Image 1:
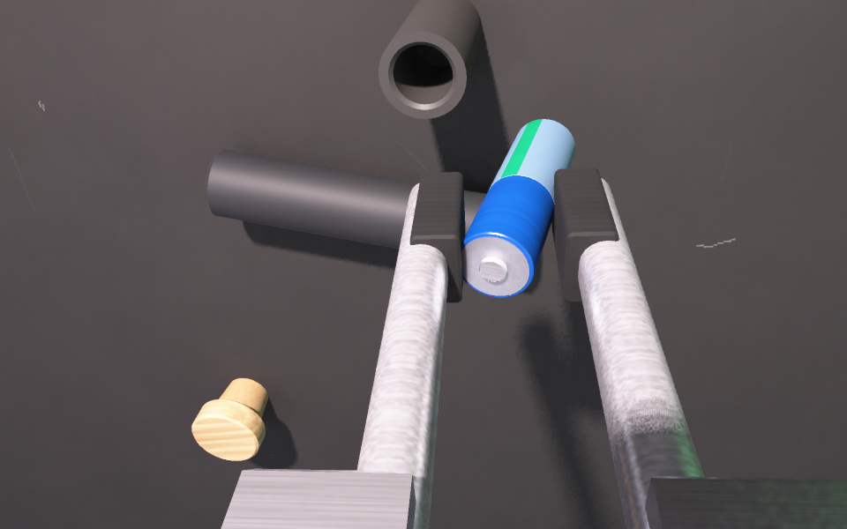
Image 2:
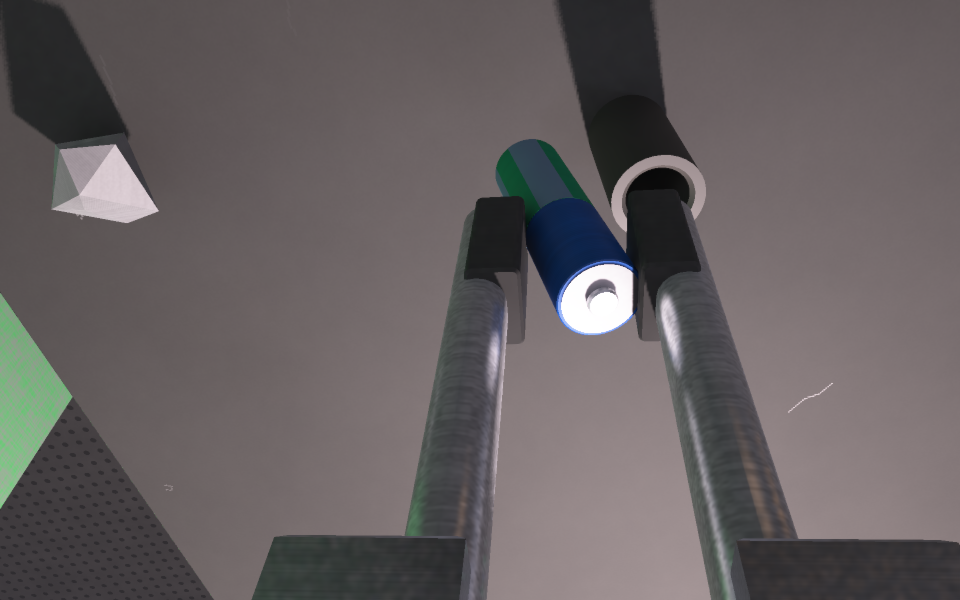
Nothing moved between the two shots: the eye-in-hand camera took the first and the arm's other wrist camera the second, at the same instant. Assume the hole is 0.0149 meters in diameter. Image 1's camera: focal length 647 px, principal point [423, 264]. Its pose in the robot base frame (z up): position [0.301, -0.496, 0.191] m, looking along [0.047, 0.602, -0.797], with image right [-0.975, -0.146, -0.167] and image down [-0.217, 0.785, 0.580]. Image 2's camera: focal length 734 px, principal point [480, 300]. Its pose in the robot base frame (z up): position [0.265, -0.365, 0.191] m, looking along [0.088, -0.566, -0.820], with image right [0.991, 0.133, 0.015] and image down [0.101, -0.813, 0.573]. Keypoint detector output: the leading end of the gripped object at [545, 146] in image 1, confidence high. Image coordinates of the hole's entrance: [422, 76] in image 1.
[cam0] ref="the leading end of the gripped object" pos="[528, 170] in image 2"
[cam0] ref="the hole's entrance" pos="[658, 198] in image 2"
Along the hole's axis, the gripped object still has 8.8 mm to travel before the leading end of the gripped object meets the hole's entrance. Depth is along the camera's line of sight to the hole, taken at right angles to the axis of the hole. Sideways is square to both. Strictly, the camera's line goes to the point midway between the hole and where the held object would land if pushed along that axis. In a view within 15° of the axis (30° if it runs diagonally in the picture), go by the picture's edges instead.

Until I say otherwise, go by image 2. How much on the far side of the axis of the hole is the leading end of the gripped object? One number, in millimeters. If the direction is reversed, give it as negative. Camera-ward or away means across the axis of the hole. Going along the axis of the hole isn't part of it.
-22
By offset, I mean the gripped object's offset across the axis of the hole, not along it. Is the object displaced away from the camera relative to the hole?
No
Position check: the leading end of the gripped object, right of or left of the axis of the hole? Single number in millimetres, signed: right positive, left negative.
-25
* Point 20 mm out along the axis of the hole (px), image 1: [406, 108]
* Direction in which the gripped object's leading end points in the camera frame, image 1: [0.32, -0.57, 0.76]
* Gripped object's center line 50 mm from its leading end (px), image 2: [601, 299]
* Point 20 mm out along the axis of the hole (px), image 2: [678, 242]
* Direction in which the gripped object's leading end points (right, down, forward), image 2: [-0.18, -0.55, 0.82]
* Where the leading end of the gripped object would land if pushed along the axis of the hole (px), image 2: [525, 153]
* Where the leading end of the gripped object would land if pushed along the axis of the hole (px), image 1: [545, 131]
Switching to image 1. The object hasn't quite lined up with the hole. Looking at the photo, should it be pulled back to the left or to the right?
It should be pulled back to the left.
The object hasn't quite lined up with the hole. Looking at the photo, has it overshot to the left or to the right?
It has overshot to the right.
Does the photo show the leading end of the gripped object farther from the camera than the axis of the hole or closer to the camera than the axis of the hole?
Farther
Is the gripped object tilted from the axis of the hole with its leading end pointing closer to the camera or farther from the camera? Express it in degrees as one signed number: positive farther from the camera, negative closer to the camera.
-2.5
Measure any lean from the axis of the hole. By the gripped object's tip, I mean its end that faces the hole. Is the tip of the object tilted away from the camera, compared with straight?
No
